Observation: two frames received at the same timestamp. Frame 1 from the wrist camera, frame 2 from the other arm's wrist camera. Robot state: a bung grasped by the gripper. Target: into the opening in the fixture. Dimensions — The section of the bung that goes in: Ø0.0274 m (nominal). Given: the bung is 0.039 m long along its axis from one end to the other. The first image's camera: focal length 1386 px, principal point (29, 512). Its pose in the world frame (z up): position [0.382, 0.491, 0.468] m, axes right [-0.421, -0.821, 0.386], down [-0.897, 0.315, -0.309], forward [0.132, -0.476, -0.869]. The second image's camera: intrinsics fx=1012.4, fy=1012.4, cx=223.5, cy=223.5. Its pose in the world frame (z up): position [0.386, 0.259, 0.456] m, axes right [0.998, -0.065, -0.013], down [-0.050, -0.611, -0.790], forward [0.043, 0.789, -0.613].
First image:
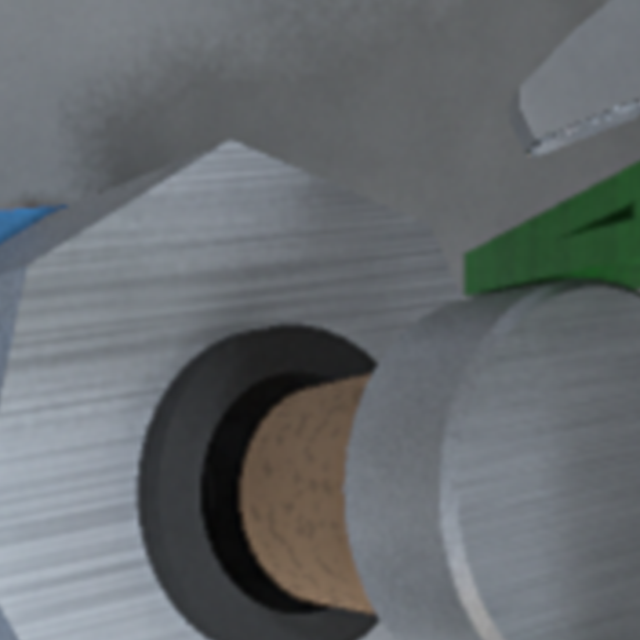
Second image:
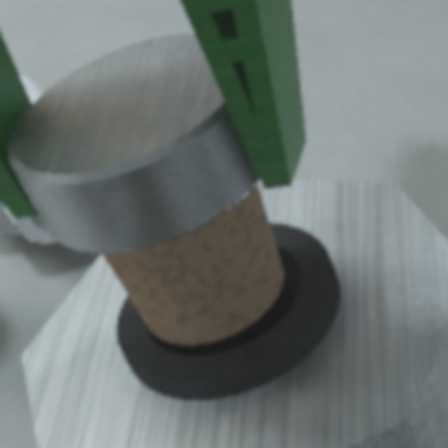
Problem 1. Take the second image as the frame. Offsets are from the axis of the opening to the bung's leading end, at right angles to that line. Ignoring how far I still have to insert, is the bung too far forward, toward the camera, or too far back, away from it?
It's too far forward.
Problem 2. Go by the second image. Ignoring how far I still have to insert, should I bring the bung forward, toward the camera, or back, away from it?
I should bring it back.
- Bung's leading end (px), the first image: (329, 494)
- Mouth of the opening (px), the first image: (300, 493)
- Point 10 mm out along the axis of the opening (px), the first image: (357, 492)
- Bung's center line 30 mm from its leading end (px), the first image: (532, 491)
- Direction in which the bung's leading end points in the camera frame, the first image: [-0.46, 0.00, 0.89]
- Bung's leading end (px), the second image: (213, 291)
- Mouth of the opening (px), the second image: (222, 295)
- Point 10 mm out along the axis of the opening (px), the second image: (202, 251)
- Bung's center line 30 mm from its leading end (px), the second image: (147, 146)
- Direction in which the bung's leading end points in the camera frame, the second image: [0.32, 0.77, 0.56]
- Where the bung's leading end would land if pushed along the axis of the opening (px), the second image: (218, 303)
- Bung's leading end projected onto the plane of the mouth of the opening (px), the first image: (313, 494)
